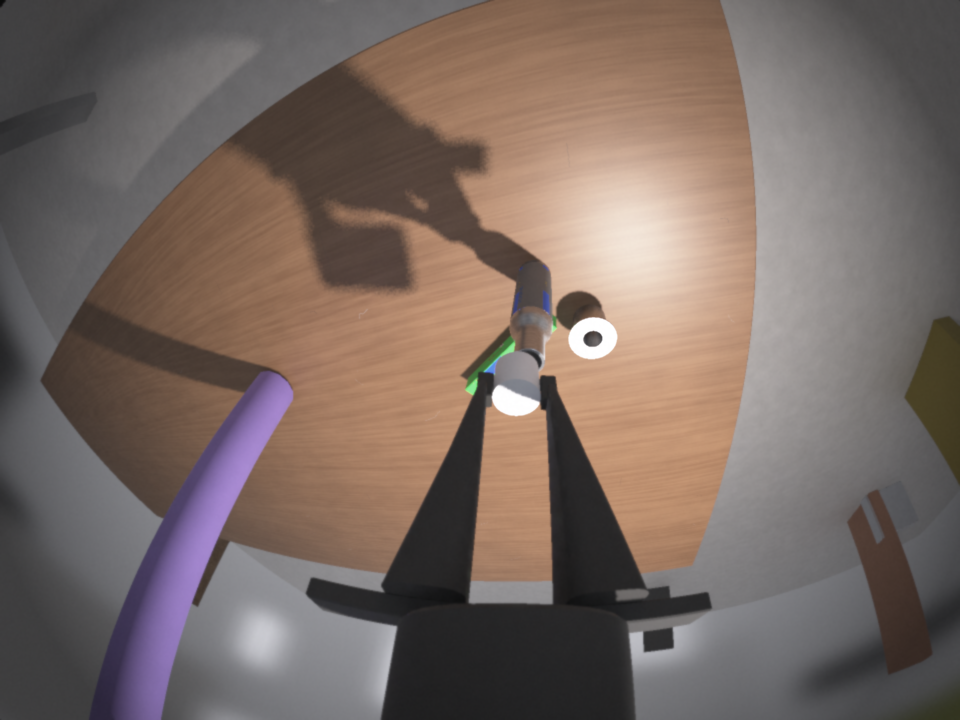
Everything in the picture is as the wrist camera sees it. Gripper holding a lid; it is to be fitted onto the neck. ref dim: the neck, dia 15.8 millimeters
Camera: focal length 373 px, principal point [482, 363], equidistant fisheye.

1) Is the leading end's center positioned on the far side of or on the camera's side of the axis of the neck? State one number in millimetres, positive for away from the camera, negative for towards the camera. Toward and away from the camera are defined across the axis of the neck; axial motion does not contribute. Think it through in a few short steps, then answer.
Leading end at [516, 368], neck at [528, 362]
Gap along the axis ≈ 9.1 mm
Pushed straight on, it lands at [517, 357]
Its miss has a component of 3.8 px towards the camera
Scale that way ≈ 1.67 px/mm
Offset = 3.8 / 1.67 = 2.3 mm
Answer: -2.3
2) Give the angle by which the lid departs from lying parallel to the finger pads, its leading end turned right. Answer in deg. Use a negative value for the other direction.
0
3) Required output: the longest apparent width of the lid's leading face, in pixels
43
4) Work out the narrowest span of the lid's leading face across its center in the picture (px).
35
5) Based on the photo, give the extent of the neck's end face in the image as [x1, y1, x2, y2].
[512, 348, 544, 374]
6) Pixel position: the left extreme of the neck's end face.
[512, 360]
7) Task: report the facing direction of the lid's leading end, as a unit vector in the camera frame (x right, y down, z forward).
[0.07, -0.58, 0.81]
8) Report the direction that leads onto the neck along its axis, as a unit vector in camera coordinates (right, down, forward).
[0.14, -0.60, 0.78]
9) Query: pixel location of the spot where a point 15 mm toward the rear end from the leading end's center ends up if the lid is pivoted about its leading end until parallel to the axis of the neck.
[513, 390]
